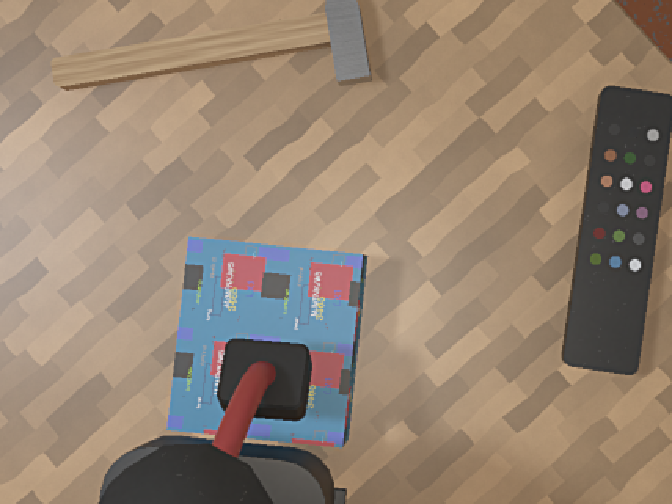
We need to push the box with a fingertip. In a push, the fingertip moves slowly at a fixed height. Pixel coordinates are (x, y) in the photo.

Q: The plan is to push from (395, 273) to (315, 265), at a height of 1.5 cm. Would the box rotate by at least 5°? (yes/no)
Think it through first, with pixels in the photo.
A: In the photo, it goes mostly left.
The center of mass is at (270, 340).
The push's line passes above the center of mass.
Pushing left, above the center of mass, turns it counterclockwise.
Answer: yes
